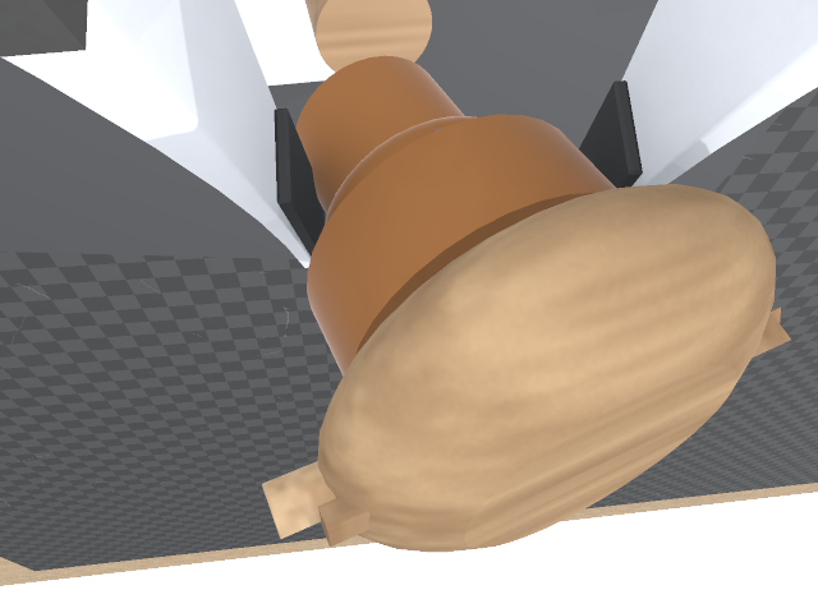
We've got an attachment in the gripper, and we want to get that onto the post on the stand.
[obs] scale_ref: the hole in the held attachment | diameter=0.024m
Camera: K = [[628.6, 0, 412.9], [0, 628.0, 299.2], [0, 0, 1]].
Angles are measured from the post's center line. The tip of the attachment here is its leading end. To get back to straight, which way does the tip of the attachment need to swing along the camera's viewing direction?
Toward the camera
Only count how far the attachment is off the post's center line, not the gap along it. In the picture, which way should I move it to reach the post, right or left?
right
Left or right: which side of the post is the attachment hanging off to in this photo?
left
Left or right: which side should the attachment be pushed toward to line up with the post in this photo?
right
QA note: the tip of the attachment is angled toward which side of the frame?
Left
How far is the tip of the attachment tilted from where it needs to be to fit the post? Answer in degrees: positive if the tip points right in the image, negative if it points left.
-12°
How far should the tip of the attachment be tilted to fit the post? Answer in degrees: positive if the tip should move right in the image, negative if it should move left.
+12°
